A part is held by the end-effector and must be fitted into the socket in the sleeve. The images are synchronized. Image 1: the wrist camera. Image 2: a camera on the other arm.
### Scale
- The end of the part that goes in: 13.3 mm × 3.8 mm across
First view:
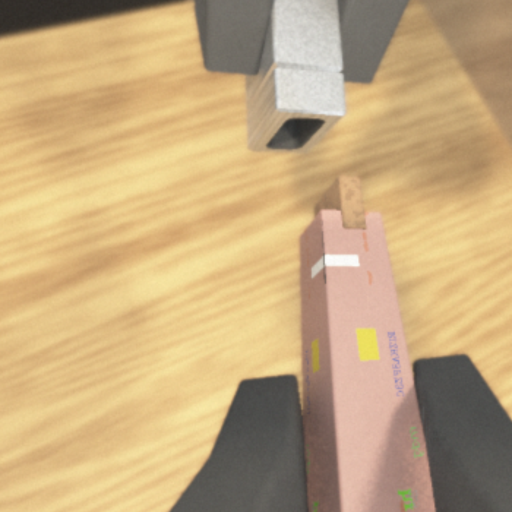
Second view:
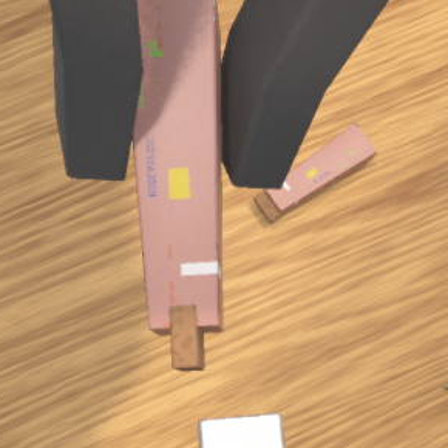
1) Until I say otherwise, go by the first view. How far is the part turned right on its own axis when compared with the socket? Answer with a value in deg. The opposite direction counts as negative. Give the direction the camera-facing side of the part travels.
2

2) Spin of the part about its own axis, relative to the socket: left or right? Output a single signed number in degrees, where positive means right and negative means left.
2
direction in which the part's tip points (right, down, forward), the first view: [-0.11, -0.91, 0.41]
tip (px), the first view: (335, 192)
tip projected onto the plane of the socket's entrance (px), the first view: (332, 138)

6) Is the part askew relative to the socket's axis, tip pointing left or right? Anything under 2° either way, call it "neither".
neither
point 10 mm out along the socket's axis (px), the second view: (234, 359)
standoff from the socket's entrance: 9.3 mm

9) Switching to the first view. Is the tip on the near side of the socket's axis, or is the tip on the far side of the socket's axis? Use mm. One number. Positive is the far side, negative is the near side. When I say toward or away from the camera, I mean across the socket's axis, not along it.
3.0

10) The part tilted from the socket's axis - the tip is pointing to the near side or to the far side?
far side

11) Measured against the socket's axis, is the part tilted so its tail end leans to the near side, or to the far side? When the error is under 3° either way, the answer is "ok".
near side

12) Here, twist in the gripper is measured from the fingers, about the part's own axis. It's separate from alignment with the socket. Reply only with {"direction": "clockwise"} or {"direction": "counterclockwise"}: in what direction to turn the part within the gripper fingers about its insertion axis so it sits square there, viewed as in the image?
{"direction": "counterclockwise"}
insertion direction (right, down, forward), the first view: [-0.08, -0.97, 0.24]
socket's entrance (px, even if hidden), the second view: (240, 427)
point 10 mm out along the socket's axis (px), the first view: (297, 194)
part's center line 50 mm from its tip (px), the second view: (175, 51)
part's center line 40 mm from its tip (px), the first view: (362, 452)
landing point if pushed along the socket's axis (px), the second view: (193, 432)
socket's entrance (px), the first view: (294, 134)
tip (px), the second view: (189, 369)
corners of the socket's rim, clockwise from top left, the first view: (289, 117), (325, 119), (298, 149), (265, 148)
